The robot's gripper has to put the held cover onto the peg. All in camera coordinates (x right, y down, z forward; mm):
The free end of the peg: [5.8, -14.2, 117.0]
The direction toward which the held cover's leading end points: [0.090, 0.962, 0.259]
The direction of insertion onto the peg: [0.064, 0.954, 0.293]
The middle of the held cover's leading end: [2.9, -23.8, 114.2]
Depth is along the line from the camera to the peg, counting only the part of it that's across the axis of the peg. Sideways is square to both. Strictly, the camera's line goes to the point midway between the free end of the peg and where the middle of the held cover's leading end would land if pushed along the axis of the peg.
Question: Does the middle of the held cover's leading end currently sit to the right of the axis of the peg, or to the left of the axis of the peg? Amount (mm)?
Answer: Left, 2.3 mm
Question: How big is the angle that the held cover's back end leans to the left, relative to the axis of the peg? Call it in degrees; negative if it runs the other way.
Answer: 2
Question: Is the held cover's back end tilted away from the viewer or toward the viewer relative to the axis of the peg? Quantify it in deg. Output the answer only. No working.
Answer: Away, 2°
